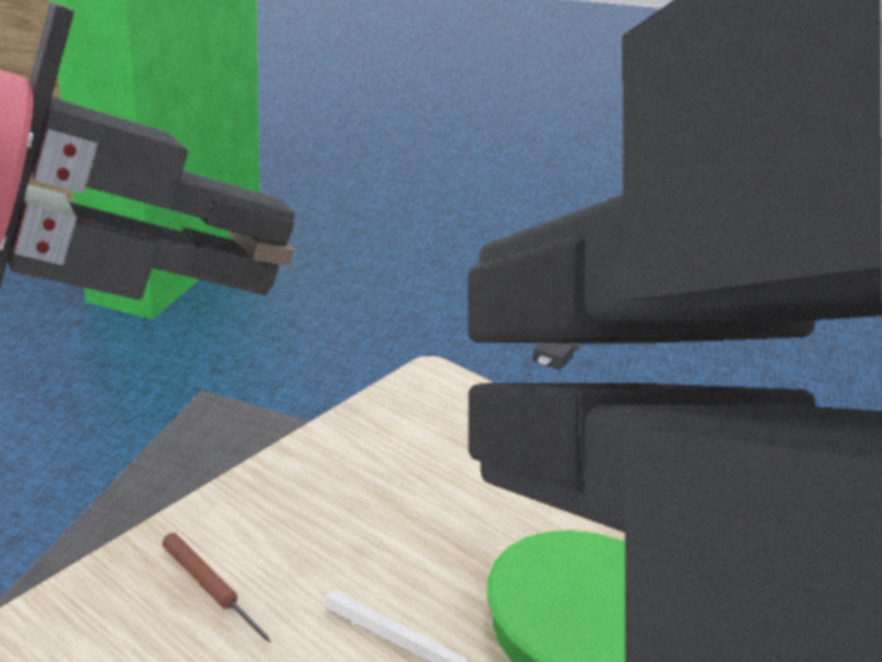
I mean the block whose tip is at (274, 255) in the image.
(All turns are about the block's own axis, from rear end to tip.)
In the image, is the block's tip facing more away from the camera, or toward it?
toward
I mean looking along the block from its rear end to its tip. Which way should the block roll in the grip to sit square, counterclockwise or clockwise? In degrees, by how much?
counterclockwise, 5.5°
